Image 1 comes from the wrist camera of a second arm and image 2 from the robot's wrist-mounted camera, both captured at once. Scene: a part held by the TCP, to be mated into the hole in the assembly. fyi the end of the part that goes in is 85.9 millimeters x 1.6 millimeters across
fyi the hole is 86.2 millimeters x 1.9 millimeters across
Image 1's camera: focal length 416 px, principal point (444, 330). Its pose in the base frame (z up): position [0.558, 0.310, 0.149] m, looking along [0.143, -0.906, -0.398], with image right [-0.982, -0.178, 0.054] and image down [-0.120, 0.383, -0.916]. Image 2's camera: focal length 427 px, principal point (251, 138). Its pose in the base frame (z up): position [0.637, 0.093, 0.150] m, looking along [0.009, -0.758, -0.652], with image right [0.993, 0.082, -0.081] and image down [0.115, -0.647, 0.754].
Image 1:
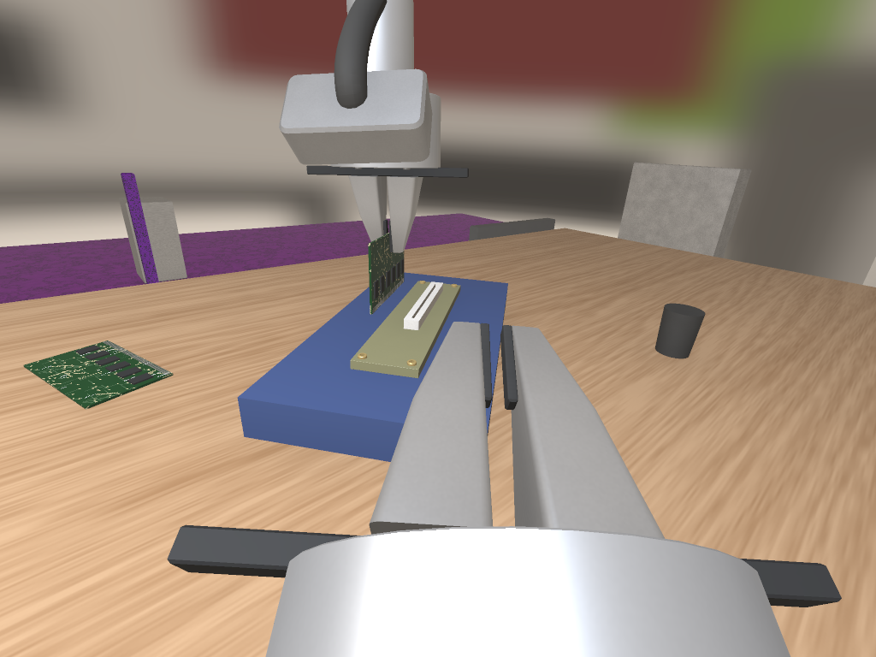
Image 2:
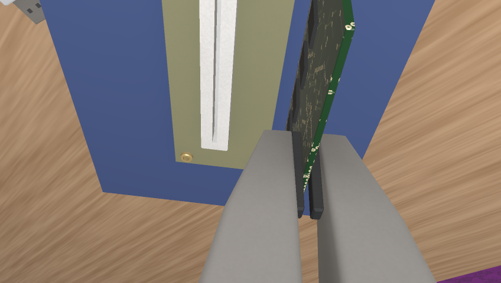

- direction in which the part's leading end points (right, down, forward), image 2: [0.07, -0.77, 0.64]
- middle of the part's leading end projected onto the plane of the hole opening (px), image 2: (303, 44)
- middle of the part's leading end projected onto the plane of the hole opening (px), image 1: (389, 299)
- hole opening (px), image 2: (216, 60)
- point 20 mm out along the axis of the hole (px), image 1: (426, 274)
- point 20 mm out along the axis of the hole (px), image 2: (207, 101)
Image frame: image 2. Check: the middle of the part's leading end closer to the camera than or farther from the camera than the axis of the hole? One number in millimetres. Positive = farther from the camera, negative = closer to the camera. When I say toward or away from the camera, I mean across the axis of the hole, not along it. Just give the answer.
-10.3
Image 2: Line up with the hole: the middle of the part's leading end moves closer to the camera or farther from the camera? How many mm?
farther, 10.3 mm
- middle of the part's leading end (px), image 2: (303, 49)
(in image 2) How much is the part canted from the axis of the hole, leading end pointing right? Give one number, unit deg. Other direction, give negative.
-0.9
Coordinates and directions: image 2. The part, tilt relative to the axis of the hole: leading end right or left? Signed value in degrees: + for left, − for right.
0.9
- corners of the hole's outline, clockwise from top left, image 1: (435, 284), (437, 284), (414, 317), (412, 316)
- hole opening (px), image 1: (426, 298)
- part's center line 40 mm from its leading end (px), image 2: (305, 149)
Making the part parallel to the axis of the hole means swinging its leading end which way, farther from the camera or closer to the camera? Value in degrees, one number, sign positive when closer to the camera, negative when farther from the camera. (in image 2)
-0.9
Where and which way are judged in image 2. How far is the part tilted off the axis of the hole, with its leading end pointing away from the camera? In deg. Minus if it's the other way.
-0.9
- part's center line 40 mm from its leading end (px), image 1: (388, 245)
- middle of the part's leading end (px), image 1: (389, 296)
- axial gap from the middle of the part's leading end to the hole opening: 2.5 mm
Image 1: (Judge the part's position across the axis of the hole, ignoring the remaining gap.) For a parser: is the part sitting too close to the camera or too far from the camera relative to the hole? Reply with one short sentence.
It is too close to the camera.
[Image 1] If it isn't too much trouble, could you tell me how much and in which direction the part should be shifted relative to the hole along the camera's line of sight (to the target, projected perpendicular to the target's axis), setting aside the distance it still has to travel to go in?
3.2 mm away from the camera
